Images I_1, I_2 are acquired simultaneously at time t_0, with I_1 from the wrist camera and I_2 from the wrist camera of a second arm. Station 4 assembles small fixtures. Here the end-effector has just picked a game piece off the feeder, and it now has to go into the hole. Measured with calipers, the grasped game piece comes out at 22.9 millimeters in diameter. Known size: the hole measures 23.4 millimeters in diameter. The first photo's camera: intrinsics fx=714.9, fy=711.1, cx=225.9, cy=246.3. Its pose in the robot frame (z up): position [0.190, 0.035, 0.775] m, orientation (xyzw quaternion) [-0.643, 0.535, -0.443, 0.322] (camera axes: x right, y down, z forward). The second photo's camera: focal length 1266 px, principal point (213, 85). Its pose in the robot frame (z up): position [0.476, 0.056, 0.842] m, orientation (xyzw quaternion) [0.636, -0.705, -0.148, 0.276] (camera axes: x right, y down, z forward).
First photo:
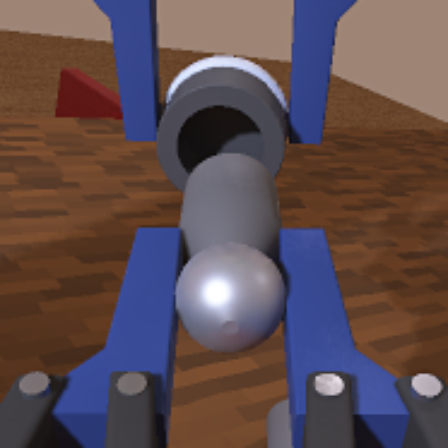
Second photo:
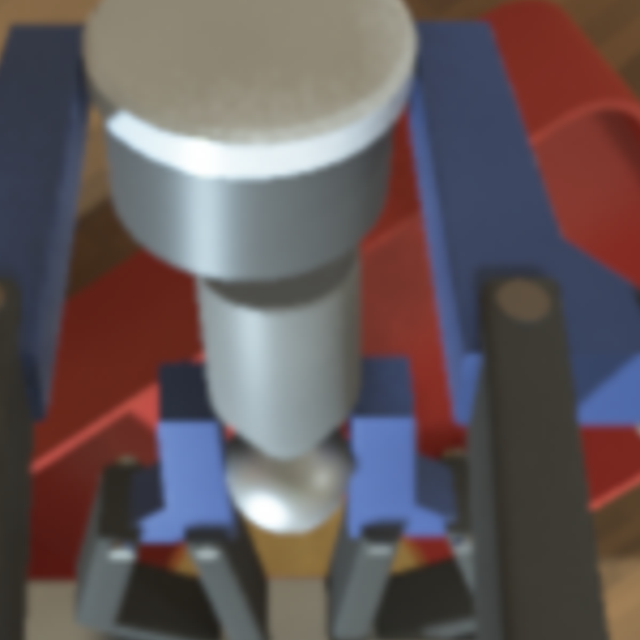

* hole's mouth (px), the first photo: (220, 147)
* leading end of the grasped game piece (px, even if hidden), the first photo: (230, 196)
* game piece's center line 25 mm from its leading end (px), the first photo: (230, 240)
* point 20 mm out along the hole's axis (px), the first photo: (214, 177)
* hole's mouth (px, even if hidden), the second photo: (248, 176)
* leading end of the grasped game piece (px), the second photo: (276, 248)
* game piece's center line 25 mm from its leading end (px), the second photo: (283, 366)
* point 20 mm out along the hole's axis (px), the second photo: (249, 281)
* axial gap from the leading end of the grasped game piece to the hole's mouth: 19.2 mm
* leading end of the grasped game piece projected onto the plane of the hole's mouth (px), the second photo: (278, 147)
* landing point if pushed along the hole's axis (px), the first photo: (234, 166)
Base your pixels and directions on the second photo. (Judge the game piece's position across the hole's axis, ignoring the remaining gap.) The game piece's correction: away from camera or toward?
Toward the camera.
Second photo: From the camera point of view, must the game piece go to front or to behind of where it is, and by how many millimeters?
To front, 5.3 mm
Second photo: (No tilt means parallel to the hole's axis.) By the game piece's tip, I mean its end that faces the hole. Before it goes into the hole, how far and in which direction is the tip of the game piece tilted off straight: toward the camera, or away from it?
2.7° away from the camera
